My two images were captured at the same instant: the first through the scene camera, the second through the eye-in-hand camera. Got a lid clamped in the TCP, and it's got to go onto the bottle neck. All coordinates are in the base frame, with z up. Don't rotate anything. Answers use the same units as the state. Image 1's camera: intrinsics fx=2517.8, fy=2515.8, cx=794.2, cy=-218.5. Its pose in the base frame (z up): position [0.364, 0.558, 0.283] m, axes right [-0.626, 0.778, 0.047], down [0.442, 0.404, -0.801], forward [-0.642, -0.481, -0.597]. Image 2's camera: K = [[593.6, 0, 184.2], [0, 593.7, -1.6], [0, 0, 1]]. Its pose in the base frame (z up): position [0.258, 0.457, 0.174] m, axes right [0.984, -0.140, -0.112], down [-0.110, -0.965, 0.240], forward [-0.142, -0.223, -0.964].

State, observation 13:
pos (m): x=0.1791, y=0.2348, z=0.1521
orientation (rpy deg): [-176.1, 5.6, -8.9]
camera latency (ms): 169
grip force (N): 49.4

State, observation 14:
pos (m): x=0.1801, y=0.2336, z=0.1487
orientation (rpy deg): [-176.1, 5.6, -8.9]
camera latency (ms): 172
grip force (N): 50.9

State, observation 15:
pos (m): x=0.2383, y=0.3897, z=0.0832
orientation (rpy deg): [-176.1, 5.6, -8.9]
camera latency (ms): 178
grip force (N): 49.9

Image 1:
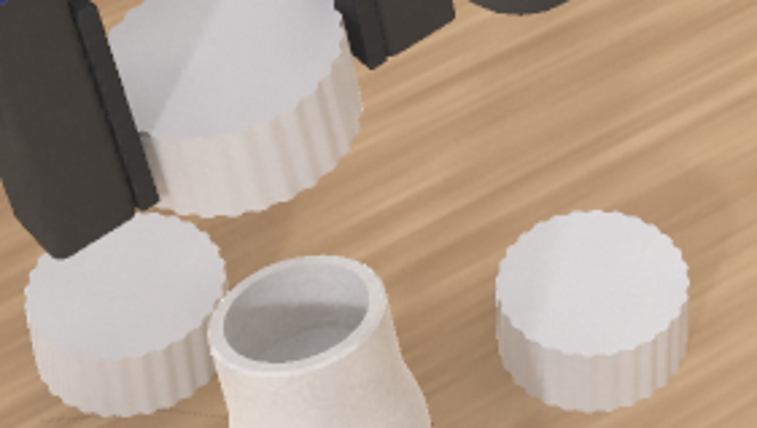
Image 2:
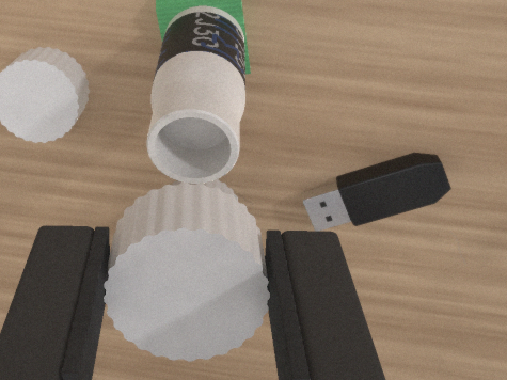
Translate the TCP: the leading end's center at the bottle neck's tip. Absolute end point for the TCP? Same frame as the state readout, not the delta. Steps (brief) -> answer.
Now at x=0.2383, y=0.3897, z=0.0832
Move by x=-0.0012, y=0.0048, z=-0.0283
x: 0.2383 - 0.0012 = 0.2371
y: 0.3897 + 0.0048 = 0.3945
z: 0.0832 - 0.0283 = 0.0549
So: x=0.2371, y=0.3945, z=0.0549

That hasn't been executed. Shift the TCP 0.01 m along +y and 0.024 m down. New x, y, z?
x=0.2383, y=0.3997, z=0.0592

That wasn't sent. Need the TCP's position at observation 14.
x=0.1801, y=0.2336, z=0.1487

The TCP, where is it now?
x=0.2383, y=0.3897, z=0.0832
